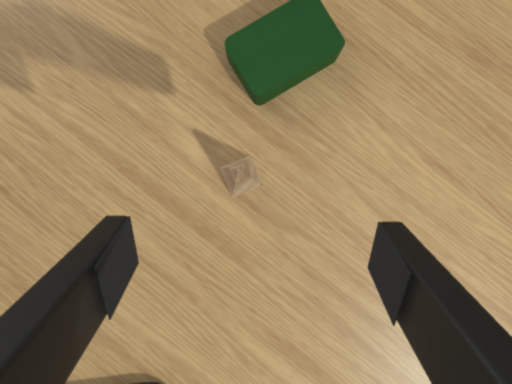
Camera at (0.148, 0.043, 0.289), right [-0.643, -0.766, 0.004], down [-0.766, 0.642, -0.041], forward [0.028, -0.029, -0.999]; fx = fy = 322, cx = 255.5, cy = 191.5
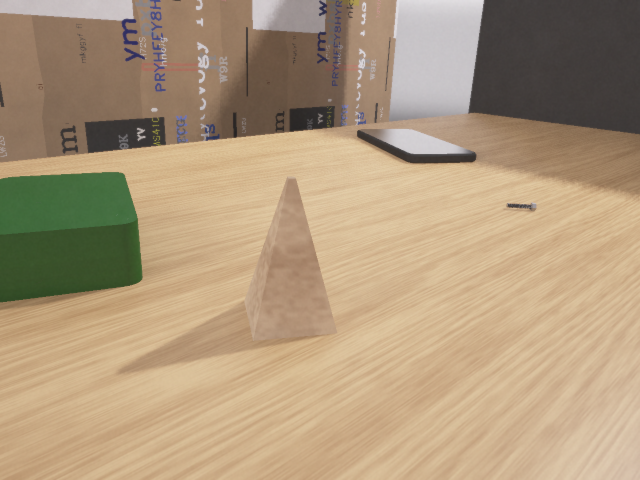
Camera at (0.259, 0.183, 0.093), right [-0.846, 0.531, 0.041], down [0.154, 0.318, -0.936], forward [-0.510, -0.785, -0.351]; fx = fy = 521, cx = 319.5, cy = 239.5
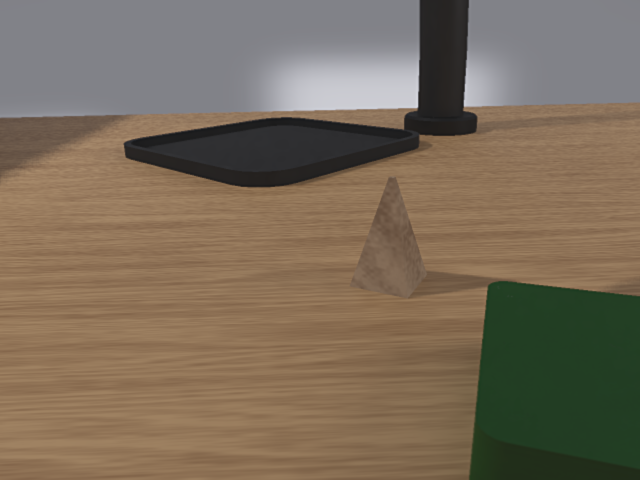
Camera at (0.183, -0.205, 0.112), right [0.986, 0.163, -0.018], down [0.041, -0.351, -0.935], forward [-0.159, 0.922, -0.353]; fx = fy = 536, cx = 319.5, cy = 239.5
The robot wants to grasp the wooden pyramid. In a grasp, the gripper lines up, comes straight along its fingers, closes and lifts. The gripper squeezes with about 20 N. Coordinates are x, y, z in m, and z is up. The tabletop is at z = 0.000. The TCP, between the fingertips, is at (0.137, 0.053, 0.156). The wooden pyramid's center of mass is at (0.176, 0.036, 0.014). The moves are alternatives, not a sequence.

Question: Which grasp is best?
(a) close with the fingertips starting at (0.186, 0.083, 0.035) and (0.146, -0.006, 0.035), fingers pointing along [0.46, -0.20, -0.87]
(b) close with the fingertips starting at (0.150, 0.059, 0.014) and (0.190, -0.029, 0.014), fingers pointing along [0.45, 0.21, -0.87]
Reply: (a)

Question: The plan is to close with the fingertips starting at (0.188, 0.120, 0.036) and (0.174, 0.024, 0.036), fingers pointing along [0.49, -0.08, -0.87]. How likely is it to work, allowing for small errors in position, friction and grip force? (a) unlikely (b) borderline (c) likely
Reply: b

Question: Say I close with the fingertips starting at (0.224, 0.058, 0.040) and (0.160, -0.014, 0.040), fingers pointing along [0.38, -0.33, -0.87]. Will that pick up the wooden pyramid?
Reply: No

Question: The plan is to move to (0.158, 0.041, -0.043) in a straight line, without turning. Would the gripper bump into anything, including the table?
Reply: Yes

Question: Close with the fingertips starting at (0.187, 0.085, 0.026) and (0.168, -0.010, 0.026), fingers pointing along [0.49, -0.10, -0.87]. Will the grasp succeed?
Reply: Yes

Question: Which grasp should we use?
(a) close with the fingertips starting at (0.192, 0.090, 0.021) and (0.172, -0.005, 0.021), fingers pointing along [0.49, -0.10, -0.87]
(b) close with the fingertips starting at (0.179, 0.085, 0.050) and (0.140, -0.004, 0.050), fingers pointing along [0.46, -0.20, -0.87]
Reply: (a)

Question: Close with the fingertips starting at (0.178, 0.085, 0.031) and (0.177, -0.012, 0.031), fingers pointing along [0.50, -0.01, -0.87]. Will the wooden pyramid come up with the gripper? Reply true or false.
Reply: true

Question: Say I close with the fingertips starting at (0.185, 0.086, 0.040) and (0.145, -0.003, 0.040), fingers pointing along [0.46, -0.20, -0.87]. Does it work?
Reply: Yes.

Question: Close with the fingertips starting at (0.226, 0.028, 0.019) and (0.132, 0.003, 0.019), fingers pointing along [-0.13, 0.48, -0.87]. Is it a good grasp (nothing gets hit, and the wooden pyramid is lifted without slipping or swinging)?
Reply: No

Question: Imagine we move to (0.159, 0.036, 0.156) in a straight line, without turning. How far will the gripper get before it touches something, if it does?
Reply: All the way

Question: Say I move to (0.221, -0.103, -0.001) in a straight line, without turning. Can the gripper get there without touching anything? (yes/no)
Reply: no

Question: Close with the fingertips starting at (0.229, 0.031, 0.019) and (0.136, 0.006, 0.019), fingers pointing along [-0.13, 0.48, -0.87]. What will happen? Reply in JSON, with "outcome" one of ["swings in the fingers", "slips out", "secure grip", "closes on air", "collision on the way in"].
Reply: {"outcome": "slips out"}

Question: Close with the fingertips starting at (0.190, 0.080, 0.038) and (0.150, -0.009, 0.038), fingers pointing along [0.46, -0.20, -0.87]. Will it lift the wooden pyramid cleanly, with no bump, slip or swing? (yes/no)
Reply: yes
